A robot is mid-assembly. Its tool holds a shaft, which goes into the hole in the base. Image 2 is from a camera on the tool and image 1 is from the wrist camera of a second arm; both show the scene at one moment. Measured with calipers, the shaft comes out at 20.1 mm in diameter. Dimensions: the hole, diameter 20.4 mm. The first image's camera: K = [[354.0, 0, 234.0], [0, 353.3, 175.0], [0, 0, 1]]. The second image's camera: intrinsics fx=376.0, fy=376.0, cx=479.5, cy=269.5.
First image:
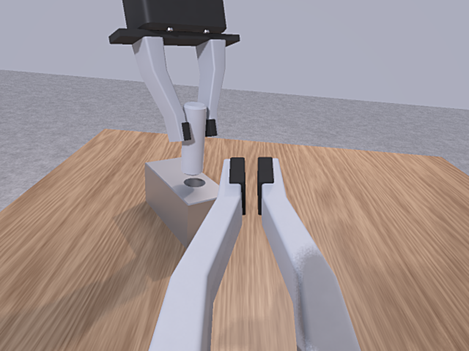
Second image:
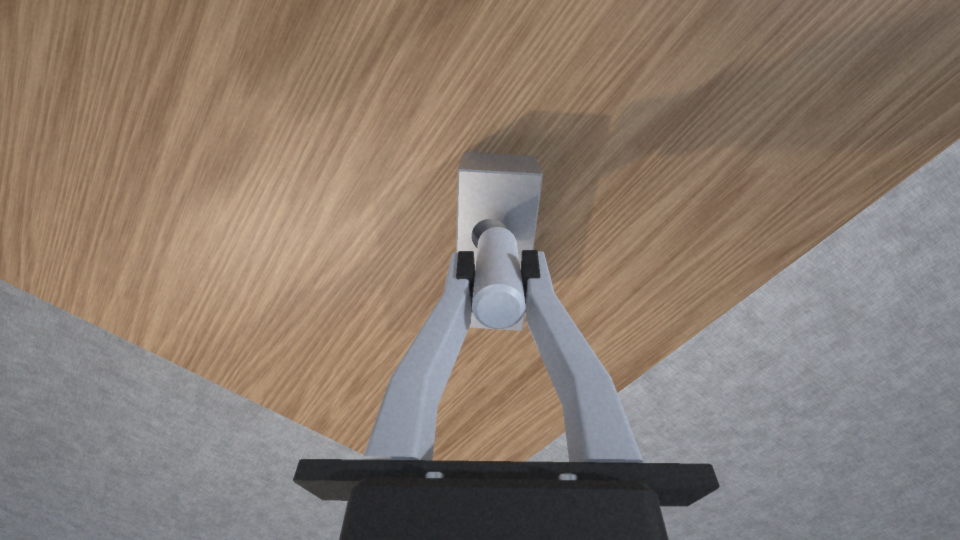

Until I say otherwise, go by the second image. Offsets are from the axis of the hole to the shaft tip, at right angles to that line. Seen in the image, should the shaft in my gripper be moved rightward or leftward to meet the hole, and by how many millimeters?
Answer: Leftward, 4 mm

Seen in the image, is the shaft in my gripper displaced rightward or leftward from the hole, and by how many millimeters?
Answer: Rightward, 4 mm
